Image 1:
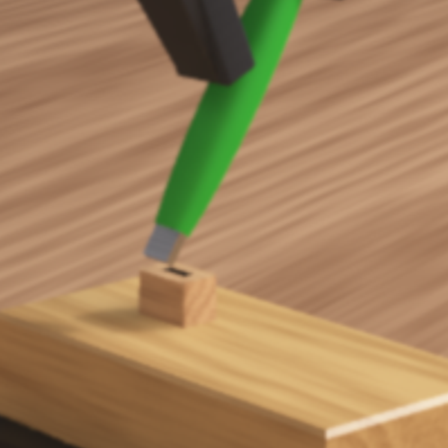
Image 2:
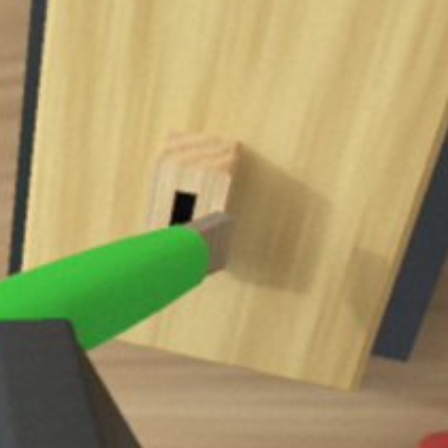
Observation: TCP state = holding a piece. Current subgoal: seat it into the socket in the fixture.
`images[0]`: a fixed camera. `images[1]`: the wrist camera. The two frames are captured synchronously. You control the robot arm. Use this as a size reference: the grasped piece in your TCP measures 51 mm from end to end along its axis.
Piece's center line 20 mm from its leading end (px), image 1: [212, 140]
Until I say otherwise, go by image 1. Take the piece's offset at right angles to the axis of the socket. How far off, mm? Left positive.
3 mm
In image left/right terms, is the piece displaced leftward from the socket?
Yes
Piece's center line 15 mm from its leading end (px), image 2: [103, 291]
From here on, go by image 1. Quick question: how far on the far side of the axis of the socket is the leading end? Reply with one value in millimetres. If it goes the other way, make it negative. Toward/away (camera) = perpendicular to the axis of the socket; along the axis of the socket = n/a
-3
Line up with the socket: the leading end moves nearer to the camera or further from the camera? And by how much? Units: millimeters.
3 mm further
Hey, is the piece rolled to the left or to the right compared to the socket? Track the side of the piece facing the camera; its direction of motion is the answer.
Right
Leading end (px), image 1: [157, 260]
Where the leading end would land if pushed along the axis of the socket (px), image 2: [227, 225]
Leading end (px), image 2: [222, 239]
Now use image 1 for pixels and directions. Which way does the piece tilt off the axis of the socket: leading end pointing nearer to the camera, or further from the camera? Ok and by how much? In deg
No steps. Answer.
22° nearer
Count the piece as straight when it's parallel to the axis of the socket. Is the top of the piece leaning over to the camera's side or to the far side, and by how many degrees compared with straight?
To the far side, 22 degrees.
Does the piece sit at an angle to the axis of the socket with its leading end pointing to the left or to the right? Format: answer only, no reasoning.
Left
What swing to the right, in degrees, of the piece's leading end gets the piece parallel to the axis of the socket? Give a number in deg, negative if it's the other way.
24
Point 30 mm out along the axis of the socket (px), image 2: [107, 405]
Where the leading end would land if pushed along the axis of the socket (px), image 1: [157, 276]
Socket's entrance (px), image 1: [177, 271]
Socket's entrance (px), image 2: [181, 217]
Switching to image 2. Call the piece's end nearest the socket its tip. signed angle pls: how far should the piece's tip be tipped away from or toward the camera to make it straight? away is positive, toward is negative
+4°
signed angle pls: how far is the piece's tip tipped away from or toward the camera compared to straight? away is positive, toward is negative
-4°
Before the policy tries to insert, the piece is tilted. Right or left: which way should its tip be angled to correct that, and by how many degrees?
Left, 32 degrees
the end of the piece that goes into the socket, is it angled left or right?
right
